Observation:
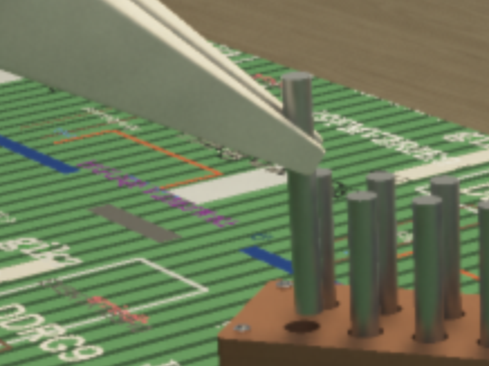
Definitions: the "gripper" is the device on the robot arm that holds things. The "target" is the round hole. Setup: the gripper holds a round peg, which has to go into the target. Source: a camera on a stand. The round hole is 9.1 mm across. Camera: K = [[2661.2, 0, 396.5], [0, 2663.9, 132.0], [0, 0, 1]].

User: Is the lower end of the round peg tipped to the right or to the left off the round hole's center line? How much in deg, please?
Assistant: 1.2° right
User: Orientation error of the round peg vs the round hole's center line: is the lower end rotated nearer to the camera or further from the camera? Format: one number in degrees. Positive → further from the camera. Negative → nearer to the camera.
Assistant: 0.0
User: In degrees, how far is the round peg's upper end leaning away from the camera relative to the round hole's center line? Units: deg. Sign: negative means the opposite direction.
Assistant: 0.0
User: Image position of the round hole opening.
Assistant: x=302, y=326
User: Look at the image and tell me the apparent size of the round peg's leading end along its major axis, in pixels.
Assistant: 29
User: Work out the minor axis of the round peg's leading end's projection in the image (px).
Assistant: 10
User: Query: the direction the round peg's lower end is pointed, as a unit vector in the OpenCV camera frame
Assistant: [0.04, 0.96, 0.28]
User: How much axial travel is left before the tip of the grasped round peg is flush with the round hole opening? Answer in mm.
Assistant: 5 mm
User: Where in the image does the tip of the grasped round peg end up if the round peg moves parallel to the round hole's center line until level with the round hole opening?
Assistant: x=310, y=328
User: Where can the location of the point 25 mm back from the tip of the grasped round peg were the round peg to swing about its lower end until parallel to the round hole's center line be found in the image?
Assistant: x=306, y=215
